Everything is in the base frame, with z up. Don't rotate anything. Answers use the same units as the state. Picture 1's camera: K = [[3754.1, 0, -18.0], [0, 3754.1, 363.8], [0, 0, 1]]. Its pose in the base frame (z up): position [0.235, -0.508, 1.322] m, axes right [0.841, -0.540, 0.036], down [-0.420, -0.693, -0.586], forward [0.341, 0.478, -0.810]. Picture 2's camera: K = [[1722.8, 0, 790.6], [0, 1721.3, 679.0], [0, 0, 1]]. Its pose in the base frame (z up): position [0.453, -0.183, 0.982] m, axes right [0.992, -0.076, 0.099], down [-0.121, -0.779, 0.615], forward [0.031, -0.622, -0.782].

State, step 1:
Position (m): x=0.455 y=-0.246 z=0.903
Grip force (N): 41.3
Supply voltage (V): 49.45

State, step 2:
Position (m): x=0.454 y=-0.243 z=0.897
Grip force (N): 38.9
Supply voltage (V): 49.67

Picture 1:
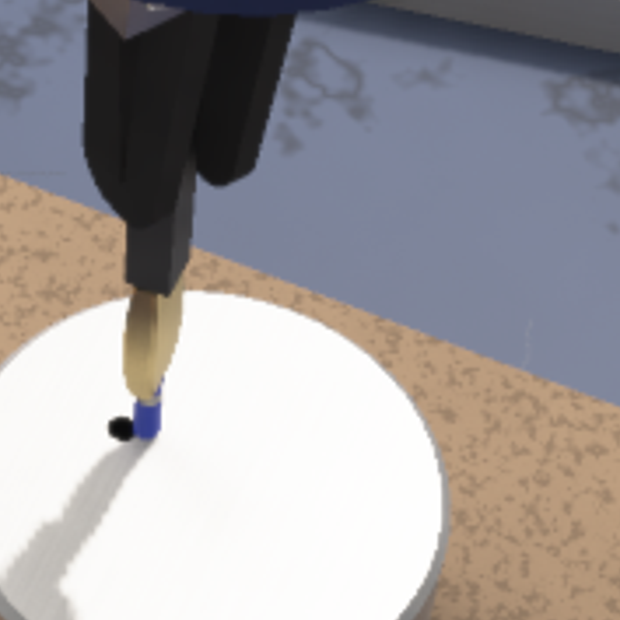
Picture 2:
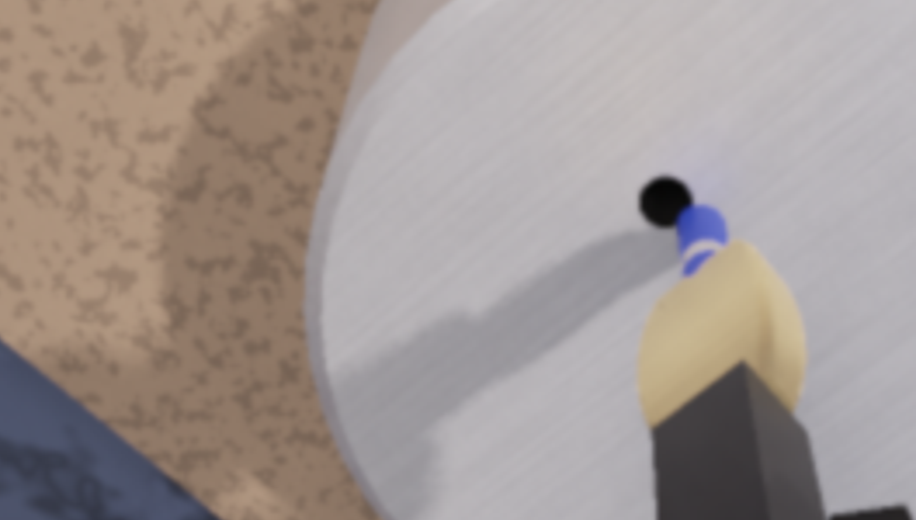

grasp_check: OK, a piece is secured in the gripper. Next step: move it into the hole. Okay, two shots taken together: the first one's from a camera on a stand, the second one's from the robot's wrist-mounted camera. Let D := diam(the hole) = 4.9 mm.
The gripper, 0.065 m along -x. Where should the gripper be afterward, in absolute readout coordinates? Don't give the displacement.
x=0.389 y=-0.243 z=0.897

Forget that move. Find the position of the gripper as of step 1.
x=0.455 y=-0.246 z=0.903

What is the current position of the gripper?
x=0.454 y=-0.243 z=0.897

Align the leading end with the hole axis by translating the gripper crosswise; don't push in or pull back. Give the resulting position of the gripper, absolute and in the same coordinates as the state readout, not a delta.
x=0.451 y=-0.241 z=0.897
